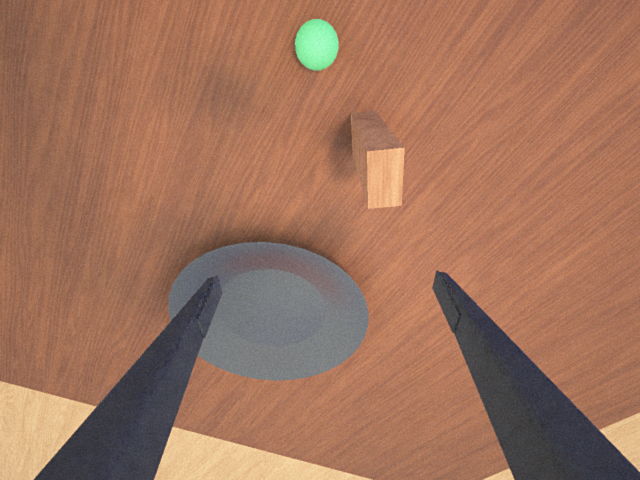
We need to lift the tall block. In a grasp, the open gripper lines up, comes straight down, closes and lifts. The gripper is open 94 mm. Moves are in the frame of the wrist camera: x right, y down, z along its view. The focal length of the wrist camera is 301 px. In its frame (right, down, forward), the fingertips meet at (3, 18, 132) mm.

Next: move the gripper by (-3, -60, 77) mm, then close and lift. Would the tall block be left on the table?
Yes.
